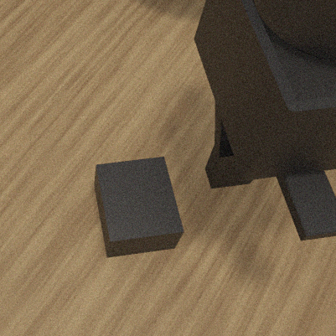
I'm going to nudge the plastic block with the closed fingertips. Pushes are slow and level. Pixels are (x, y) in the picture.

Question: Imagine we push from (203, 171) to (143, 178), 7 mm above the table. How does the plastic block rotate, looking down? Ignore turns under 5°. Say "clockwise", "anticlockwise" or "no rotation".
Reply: anticlockwise
